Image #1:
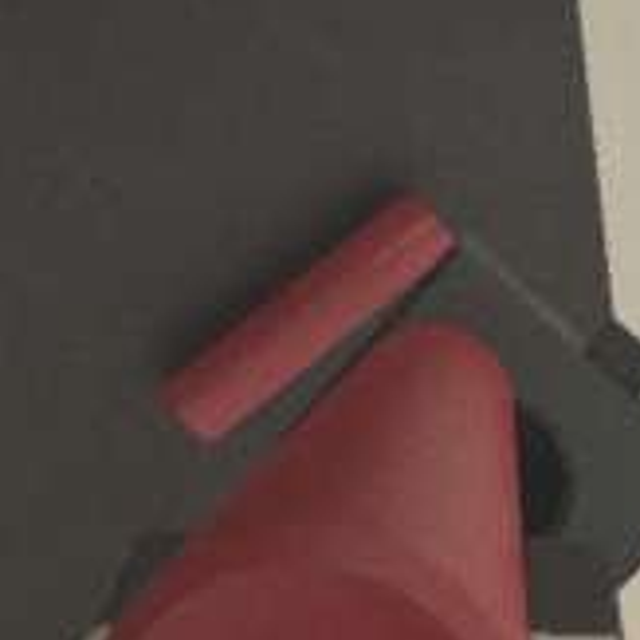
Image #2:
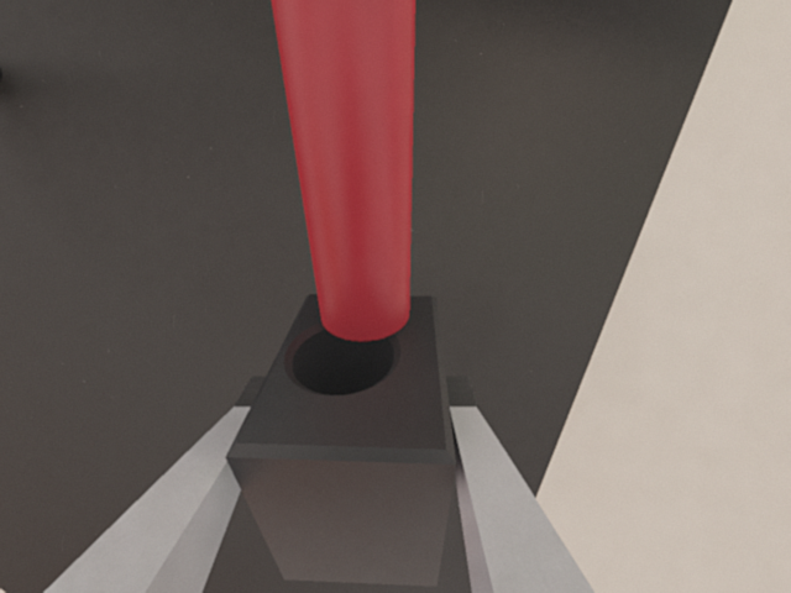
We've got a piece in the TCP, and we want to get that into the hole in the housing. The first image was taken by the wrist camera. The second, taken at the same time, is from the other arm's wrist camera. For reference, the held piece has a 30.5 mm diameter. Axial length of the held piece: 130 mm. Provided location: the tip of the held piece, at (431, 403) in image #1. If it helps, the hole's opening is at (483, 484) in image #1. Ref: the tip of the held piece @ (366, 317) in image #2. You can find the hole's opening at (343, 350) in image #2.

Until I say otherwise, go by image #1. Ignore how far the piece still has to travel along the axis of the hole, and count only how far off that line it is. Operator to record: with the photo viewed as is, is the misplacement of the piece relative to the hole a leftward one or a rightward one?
Leftward

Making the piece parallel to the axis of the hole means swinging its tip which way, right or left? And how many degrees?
0°

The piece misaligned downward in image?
No

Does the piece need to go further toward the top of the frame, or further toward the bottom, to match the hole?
Further toward the bottom

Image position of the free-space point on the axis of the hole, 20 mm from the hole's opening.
(481, 513)

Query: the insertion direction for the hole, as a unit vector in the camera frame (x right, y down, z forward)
[0.00, -0.09, 1.00]

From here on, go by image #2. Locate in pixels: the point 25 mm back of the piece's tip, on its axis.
(361, 252)

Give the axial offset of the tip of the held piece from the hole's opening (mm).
0.1

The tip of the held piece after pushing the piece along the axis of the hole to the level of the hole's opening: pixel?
(366, 317)

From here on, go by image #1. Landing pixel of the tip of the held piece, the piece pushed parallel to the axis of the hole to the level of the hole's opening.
(431, 403)

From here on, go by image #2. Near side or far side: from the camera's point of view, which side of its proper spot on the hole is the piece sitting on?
Far side

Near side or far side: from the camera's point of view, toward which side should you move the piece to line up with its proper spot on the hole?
Near side

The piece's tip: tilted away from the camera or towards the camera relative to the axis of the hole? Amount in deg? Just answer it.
0°
